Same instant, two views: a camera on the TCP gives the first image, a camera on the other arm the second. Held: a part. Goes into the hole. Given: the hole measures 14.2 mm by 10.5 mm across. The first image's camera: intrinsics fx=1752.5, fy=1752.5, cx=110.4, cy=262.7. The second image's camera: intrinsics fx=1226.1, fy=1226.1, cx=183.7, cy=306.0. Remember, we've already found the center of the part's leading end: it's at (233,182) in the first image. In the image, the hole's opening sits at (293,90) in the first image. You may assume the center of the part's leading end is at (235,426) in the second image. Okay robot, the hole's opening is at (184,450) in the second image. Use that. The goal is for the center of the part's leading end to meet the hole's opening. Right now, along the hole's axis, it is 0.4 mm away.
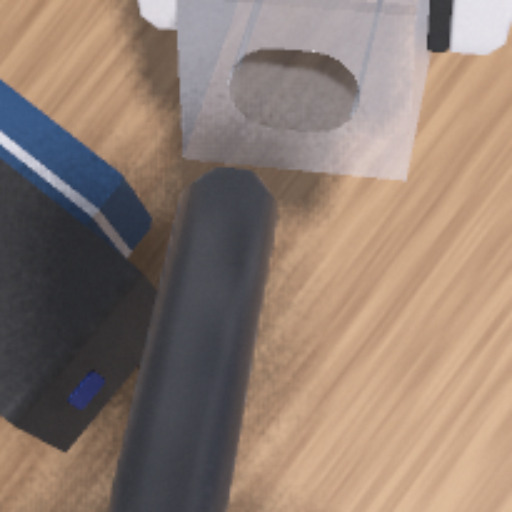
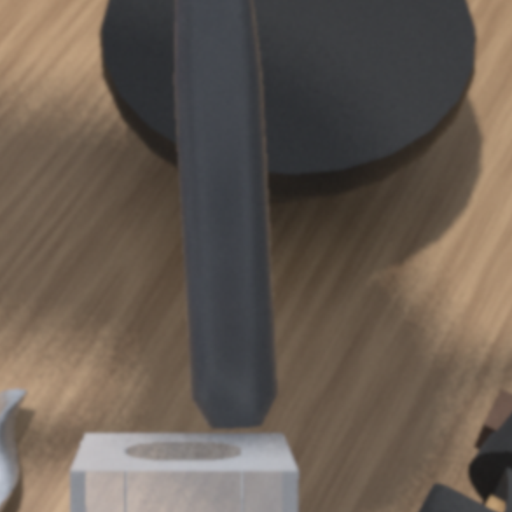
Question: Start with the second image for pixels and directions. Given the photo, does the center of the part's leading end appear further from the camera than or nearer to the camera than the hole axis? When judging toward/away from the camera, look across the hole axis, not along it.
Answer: Further
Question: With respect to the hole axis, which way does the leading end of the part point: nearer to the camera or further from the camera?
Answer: Nearer
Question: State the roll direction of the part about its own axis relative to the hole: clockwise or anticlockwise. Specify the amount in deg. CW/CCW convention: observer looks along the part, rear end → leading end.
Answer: Clockwise, 3 degrees
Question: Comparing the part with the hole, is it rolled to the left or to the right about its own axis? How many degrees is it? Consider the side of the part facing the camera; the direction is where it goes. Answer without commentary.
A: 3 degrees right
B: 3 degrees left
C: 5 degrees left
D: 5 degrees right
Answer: B
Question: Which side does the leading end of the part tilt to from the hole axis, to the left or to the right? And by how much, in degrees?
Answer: Right, 3 degrees
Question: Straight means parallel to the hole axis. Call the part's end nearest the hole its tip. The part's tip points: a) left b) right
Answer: b
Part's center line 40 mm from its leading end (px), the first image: (177,458)
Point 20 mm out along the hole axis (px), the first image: (260,205)
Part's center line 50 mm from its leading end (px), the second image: (215,37)
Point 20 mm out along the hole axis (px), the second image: (184,282)
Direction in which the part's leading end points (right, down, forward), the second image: [0.05, 1.00, 0.02]
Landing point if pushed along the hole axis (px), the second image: (235,429)
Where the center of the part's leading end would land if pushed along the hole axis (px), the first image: (234,180)
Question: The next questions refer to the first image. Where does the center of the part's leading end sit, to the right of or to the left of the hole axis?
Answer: Left
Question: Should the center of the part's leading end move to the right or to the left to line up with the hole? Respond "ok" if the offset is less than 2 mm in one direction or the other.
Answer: Right
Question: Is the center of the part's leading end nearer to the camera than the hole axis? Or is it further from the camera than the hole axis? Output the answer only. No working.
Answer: Further
